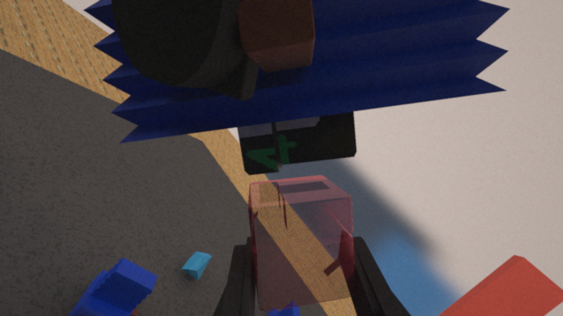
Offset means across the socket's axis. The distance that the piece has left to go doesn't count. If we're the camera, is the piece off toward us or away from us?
toward us

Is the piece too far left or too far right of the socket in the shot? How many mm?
Right, 3 mm

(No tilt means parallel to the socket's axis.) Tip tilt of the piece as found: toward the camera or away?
As found, the tip is tilted 2° away from the camera.

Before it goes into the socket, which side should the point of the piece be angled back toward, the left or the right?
It should be angled back toward the left.

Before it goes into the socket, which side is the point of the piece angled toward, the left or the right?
It's angled toward the right.

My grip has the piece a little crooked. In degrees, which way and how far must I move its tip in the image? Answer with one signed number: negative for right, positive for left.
3°
